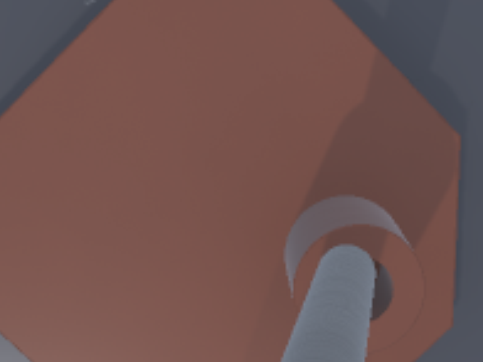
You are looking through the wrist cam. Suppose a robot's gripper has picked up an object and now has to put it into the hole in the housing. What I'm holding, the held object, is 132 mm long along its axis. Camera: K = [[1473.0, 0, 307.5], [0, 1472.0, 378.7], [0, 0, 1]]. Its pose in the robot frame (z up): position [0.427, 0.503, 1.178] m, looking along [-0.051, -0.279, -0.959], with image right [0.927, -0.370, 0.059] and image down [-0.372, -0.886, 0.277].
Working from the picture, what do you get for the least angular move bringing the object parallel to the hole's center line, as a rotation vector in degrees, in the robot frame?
[6, 5, 0]
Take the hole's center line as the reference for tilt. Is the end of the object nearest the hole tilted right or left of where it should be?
right
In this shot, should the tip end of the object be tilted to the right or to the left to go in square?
It should be tilted to the left.
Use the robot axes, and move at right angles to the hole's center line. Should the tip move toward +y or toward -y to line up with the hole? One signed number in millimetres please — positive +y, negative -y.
-5.0
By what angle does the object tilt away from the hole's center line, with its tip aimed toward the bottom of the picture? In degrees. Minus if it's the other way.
+3.4
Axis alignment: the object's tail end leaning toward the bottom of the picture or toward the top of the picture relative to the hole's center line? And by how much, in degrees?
Up, 3.4°
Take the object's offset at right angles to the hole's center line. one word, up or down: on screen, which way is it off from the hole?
up
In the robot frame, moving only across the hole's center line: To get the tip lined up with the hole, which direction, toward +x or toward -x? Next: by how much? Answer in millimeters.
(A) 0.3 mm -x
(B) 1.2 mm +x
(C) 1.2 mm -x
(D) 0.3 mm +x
B
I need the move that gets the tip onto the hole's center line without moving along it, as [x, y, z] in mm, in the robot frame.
[1.2, -5.0, 0.0]
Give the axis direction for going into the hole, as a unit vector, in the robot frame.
[0.00, 0.00, -1.00]
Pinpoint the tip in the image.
(346, 273)
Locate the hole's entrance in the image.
(359, 290)
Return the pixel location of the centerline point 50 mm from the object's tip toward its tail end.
(335, 316)
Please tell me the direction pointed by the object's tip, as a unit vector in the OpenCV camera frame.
[0.06, -0.22, 0.97]
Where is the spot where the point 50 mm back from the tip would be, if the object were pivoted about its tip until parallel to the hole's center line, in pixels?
(370, 332)
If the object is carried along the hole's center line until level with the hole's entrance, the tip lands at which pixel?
(345, 271)
